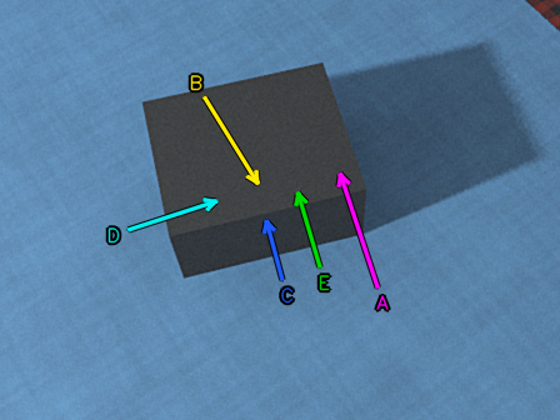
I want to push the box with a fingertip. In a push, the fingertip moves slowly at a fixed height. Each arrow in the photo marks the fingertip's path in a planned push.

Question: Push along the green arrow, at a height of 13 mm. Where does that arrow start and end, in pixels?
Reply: From (319, 266) to (298, 193)

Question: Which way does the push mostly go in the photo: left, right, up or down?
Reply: up

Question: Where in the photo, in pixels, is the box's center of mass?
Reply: (254, 169)

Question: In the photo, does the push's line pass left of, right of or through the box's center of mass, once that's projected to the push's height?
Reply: Right of it

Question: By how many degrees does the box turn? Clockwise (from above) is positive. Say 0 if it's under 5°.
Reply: -24
